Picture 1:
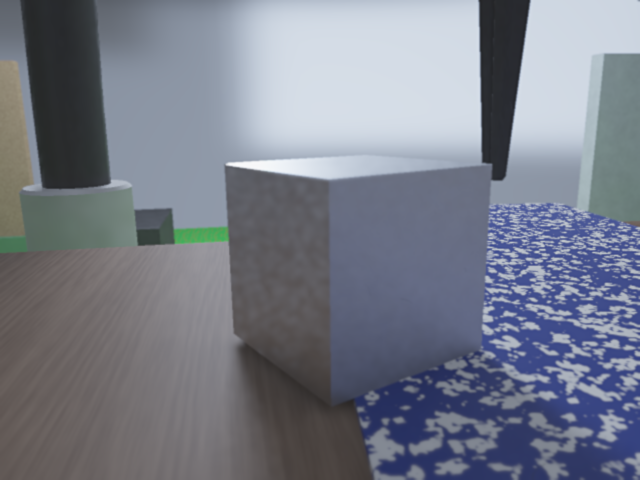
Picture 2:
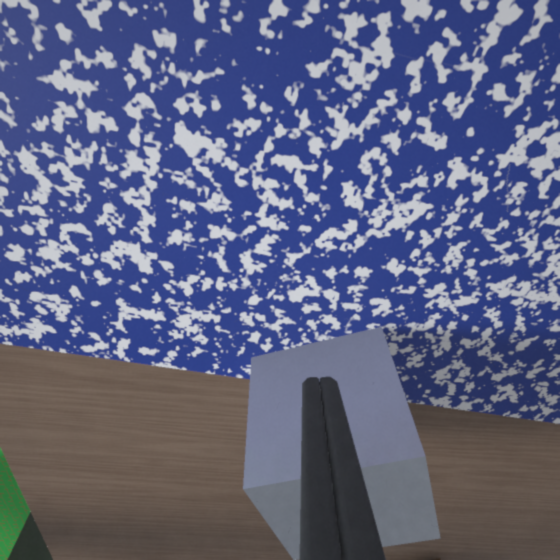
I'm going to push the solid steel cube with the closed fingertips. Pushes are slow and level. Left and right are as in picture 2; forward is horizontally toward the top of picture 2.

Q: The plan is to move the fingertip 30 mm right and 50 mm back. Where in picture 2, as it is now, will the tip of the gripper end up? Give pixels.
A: [395, 474]

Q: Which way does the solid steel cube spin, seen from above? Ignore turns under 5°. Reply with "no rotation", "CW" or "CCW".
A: CW

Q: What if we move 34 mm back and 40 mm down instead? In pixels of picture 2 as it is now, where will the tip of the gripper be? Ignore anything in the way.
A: [305, 362]

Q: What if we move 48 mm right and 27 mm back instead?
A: [458, 435]
